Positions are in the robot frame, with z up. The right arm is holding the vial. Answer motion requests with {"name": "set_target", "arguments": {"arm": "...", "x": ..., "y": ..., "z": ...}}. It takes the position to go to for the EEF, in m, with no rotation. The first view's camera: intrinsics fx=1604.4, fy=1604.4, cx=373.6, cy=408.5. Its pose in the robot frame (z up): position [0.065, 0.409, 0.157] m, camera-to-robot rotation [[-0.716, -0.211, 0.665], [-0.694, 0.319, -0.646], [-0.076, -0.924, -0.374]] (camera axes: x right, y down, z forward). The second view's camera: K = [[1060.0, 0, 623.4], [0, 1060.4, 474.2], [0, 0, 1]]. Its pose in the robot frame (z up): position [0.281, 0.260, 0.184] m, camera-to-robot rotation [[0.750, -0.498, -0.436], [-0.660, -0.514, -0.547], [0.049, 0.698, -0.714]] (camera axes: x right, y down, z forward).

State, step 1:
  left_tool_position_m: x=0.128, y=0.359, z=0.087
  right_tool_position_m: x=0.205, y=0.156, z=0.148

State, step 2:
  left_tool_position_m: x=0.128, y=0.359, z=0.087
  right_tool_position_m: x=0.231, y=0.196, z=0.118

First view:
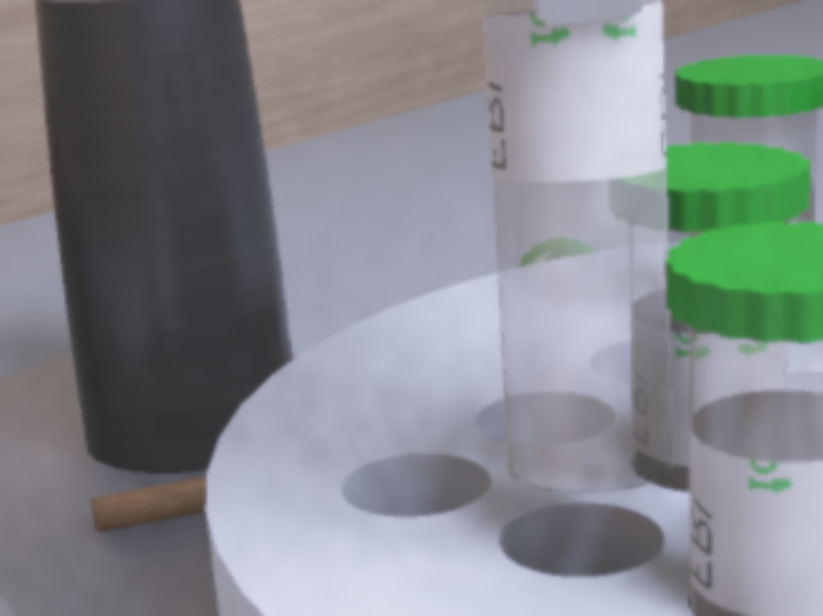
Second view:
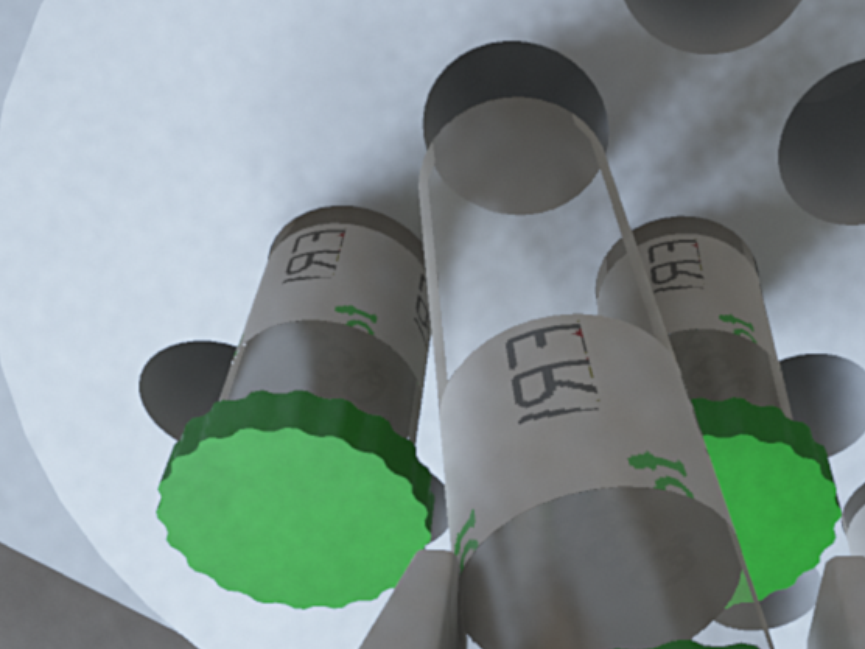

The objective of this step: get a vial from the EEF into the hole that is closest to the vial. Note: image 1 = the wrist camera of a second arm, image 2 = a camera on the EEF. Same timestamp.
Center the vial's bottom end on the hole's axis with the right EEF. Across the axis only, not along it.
{"name": "set_target", "arguments": {"arm": "right", "x": 0.232, "y": 0.197, "z": 0.118}}
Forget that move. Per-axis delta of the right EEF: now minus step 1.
x=0.026, y=0.040, z=-0.030
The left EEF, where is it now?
x=0.128, y=0.359, z=0.087
